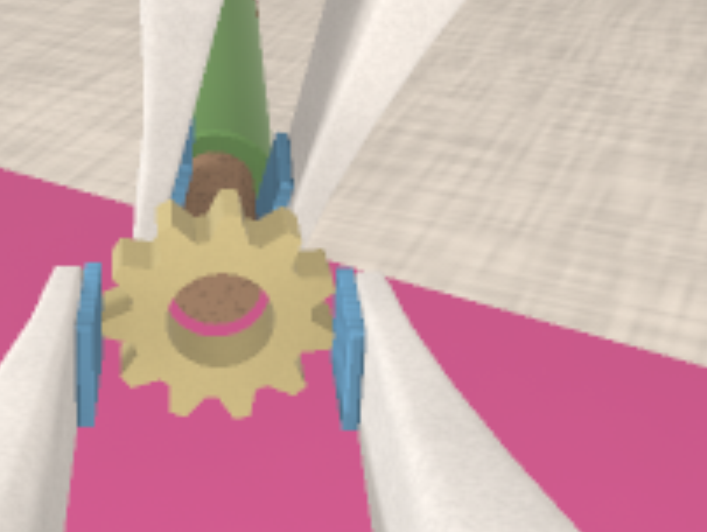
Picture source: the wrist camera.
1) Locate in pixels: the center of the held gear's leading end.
(217,291)
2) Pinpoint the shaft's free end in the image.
(216,285)
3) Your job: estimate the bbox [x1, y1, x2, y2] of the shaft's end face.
[171, 246, 261, 324]
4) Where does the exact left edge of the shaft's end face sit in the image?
(171,286)
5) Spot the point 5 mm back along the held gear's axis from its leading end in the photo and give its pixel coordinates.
(219,311)
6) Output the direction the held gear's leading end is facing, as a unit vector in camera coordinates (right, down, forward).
[-0.05, -0.38, 0.92]
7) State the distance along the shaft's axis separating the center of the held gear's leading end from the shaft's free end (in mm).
9
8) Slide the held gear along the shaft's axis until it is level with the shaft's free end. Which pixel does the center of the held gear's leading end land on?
(216,257)
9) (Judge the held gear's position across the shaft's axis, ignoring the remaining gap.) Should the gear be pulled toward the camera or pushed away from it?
pushed
